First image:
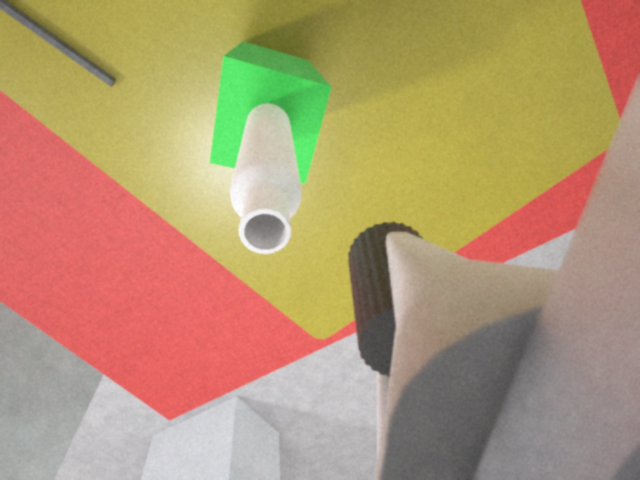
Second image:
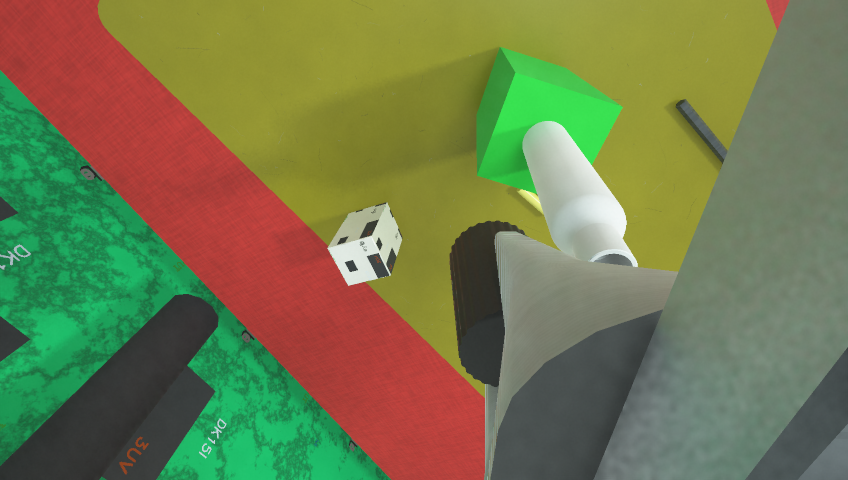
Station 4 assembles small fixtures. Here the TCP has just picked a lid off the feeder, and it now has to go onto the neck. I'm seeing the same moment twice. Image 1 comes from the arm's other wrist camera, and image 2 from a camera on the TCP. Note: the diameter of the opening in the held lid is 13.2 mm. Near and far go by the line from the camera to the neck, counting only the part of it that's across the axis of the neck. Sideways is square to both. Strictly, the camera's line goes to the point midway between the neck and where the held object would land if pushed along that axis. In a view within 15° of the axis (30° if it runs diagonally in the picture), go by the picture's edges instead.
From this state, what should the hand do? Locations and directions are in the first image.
Tilt the lid's tail end 6 deg right, pivoting on its leading end. Move the lid 0.0256 m left and 0.0107 m toward the camera. Then guide it straight on.
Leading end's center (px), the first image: (386,256)
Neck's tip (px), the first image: (265,232)
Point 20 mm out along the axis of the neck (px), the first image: (263,287)
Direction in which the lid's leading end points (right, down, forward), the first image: [0.00, -0.51, 0.86]
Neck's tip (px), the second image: (610,271)
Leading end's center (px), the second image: (490,257)
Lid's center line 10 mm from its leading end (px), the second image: (498,285)
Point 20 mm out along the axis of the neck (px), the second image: (642,334)
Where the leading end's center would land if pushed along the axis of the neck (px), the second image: (490,245)
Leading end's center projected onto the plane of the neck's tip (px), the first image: (381,244)
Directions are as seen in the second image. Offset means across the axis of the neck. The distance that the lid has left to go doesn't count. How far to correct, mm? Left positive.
-23.3 mm
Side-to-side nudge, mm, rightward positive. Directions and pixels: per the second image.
23.3 mm
